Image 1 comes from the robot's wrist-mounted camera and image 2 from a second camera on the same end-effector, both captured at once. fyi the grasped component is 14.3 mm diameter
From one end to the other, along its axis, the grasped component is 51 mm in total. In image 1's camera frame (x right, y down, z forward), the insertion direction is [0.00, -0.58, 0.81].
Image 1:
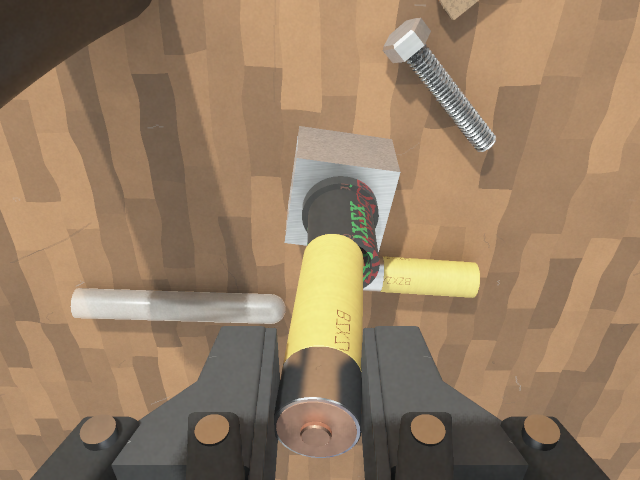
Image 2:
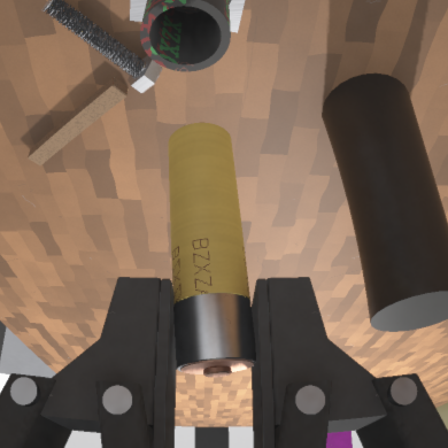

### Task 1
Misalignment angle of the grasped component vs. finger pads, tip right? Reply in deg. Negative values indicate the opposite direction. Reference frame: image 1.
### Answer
+4

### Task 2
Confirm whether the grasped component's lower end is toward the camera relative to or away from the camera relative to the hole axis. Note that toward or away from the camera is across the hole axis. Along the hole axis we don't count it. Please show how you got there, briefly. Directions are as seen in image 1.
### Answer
Image 1: tip at [333, 258], hole at [343, 266]
Image 2: tip at [199, 142], hole at [185, 36]
Let g be the gap along the axis, d the offset away from image 1's camera, and s the offset to the right in image 1
s ≈ -2.4 mm
In image 1 it looks -1.9 mm out along the axis: 0.62 g + 0.78 d + 0.01 s = -1.9
In image 2 it looks 23.3 mm out along the axis: 0.56 g - 0.82 d + 0.14 s = 23.3
Solving: g = 17.9 mm, d = -16.6 mm
Final answer: toward

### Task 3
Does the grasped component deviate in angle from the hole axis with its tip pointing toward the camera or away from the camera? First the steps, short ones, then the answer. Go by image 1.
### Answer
If it were straight, the grasped component would be seen about 38° from end-on
It's seen about 33° from end-on
Its back end leans 38 - 33 = 5° toward the camera, so its tip points away from the camera
Final answer: away

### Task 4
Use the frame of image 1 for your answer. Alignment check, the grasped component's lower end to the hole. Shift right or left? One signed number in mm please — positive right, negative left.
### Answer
+2.4

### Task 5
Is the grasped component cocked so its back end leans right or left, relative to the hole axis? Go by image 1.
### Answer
left
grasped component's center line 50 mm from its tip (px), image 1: [316, 430]
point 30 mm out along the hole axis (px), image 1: [347, 344]
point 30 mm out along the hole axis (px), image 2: [177, 129]
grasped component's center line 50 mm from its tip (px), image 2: [217, 368]
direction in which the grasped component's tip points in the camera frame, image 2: [-0.08, -0.84, 0.54]
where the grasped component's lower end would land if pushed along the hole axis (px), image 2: [201, 90]
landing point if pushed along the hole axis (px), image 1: [331, 217]
